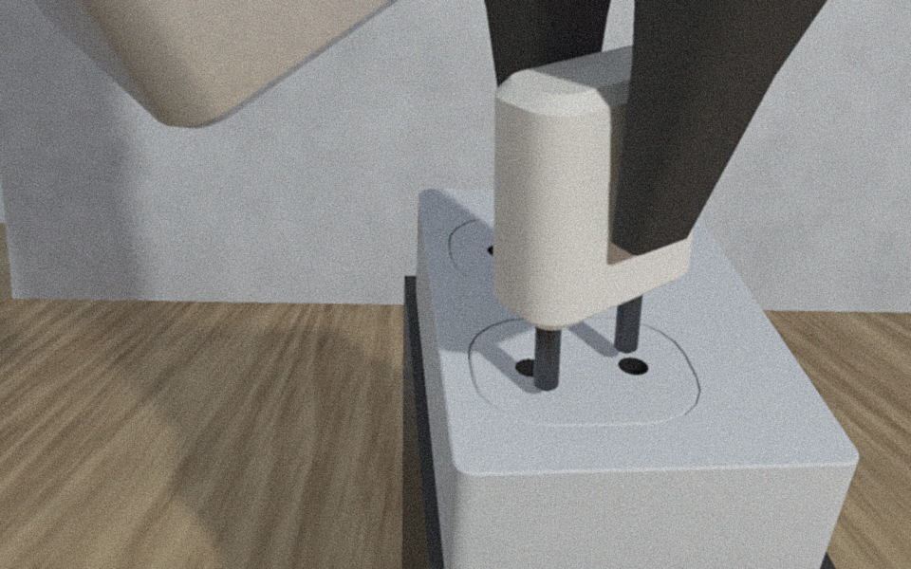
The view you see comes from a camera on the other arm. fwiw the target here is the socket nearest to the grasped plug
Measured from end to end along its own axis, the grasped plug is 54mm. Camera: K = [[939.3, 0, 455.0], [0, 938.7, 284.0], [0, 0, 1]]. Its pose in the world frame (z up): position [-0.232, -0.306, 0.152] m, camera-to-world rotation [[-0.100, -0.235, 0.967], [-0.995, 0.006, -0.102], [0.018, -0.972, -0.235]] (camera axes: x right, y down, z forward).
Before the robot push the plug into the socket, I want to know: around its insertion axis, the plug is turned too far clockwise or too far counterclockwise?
Too far counterclockwise

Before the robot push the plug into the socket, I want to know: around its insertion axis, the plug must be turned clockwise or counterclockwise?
Clockwise

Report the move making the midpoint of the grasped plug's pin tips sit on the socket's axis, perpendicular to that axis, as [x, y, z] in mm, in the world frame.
[3.5, -0.2, 1.1]

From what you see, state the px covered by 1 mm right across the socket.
5.6

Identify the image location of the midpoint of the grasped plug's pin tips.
[587, 366]

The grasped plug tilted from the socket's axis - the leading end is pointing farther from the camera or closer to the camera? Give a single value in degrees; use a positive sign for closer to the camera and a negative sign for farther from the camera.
+1

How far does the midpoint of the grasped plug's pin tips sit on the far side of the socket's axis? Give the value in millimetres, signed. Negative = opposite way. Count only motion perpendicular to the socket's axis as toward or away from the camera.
-4

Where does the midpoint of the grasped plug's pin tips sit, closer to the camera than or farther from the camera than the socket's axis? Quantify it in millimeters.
4 mm closer

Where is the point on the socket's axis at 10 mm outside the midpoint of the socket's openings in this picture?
[588, 321]

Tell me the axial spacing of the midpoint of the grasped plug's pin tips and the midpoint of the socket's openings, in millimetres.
3

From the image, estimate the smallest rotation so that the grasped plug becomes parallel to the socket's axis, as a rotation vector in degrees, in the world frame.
[3, -2, 1]

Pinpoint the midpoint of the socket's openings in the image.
[582, 367]

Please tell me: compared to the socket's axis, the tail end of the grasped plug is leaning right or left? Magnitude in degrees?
4° left

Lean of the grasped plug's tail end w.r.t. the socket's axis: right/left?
Left

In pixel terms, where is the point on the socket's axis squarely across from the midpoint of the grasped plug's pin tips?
[584, 354]

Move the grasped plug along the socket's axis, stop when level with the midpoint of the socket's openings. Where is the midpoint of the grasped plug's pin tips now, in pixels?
[585, 379]

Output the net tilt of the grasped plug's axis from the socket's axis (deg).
4

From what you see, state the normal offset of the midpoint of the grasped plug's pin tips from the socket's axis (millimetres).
4
